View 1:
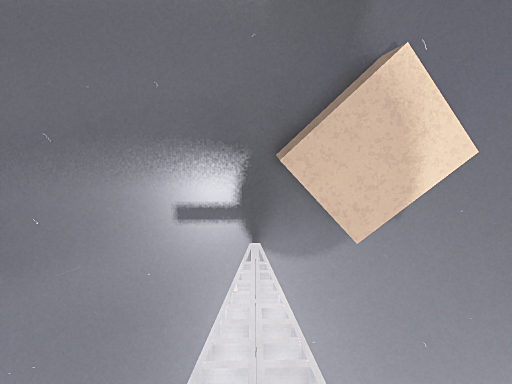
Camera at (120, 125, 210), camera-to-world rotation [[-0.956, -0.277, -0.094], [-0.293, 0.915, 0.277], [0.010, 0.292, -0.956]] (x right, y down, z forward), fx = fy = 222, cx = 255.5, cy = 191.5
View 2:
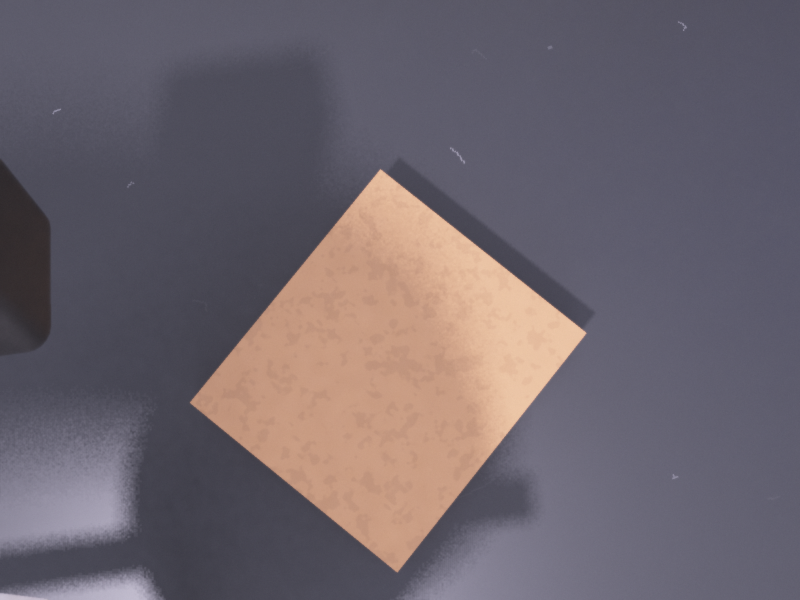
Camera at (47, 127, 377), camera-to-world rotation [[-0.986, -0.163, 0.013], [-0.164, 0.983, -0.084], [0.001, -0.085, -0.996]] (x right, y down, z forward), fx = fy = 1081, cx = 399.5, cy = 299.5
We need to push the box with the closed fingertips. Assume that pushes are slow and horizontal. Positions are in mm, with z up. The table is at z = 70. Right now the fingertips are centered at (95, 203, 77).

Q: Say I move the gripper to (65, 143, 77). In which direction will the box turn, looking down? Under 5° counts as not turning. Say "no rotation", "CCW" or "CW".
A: no rotation

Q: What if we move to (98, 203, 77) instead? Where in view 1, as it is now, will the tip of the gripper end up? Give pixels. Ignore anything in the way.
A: (251, 248)
